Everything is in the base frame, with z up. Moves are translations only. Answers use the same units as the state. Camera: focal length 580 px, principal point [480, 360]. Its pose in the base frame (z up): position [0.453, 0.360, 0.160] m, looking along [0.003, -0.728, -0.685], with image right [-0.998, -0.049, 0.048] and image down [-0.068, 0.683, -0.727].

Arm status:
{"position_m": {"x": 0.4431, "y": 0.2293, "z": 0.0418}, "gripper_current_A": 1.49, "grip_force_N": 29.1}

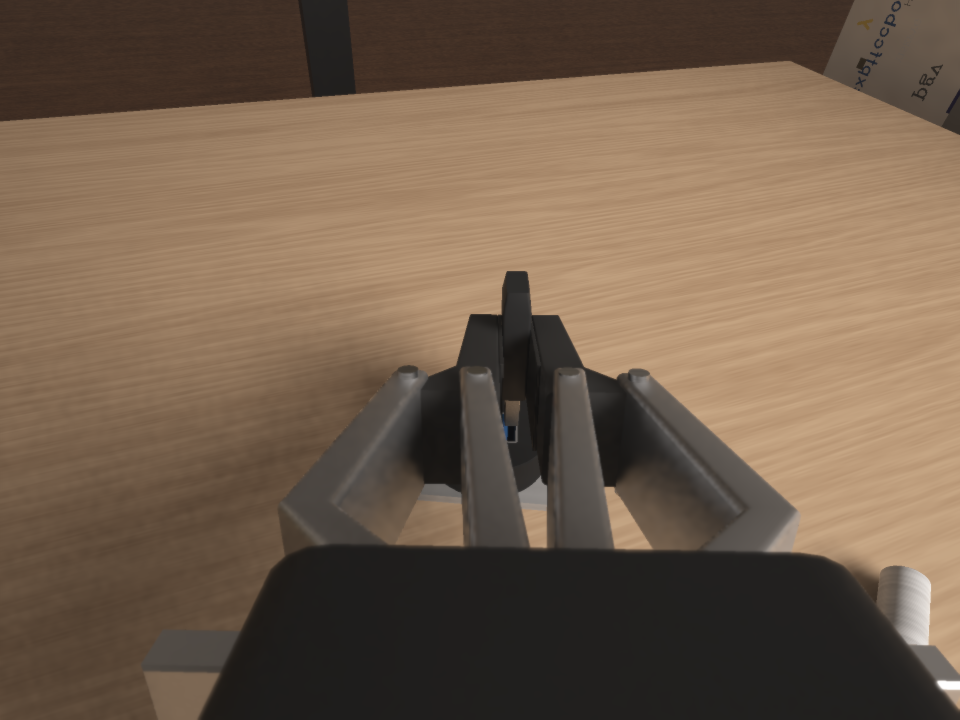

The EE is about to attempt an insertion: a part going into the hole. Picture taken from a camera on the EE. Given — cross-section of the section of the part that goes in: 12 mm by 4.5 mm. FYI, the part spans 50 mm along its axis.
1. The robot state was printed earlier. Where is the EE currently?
{"x": 0.4431, "y": 0.2293, "z": 0.0418}
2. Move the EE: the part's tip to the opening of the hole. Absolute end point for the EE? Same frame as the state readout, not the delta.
{"x": 0.4436, "y": 0.2320, "z": 0.0376}
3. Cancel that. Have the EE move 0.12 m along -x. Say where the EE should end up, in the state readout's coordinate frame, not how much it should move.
{"x": 0.3231, "y": 0.2293, "z": 0.0418}
